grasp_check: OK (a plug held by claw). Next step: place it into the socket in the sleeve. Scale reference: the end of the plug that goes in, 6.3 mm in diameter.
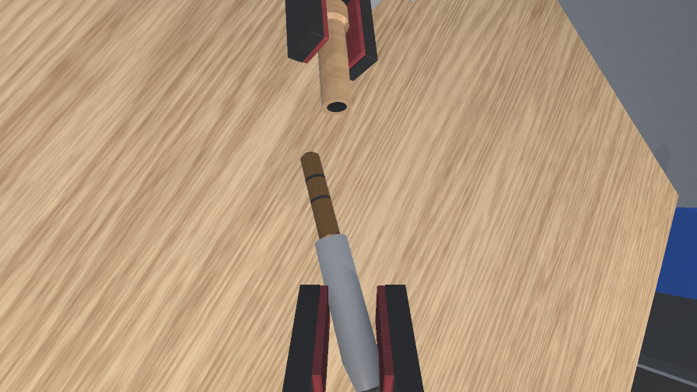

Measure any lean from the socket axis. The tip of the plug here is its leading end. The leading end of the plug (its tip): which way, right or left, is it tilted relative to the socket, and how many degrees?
Left, 10°

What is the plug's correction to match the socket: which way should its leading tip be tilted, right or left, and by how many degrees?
Right, 10 degrees

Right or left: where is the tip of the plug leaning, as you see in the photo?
left

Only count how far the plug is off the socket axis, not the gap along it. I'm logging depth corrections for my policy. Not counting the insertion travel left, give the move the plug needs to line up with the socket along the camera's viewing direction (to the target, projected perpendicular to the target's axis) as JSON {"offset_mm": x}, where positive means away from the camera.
{"offset_mm": -2.6}

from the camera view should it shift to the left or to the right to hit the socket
to the right

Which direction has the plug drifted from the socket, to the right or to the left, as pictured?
It has drifted to the left.

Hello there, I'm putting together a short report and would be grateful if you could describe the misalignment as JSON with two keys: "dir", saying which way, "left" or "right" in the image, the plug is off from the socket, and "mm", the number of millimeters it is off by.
{"dir": "left", "mm": 10.1}

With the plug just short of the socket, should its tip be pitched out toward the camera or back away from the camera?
Out toward the camera
